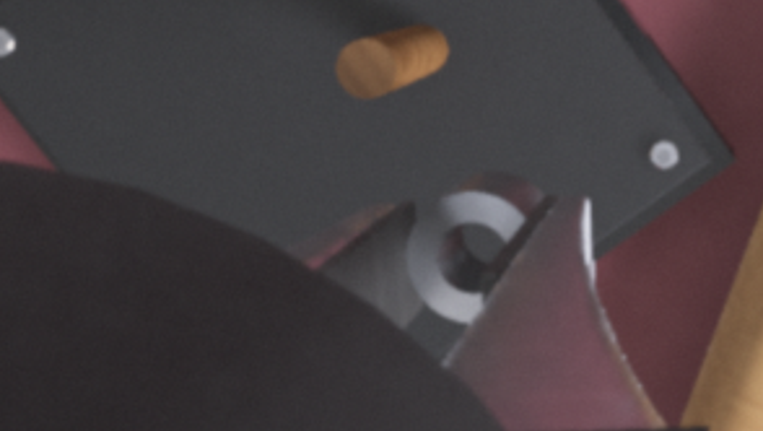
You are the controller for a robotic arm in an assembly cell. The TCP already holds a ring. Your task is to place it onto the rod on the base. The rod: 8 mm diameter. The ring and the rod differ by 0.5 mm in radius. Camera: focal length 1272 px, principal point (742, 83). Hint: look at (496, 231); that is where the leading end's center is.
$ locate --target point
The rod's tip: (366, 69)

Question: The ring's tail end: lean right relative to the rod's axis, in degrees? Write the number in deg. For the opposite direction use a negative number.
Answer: -3

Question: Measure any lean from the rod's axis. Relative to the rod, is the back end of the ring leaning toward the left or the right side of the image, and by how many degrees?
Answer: Toward the left side, 3 degrees

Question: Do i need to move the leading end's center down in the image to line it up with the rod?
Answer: No

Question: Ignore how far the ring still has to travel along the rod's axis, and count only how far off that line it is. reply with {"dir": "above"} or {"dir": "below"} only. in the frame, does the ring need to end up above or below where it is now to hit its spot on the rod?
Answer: {"dir": "above"}
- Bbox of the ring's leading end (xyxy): [435, 170, 557, 291]
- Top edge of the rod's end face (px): (365, 39)
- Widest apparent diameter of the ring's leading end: 123 px
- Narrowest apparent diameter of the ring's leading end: 118 px
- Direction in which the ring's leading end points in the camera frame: [0.02, -0.12, 0.99]
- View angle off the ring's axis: 18°
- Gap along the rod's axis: 6.8 mm
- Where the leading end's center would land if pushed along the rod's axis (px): (504, 220)
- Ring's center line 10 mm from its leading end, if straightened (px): (483, 249)
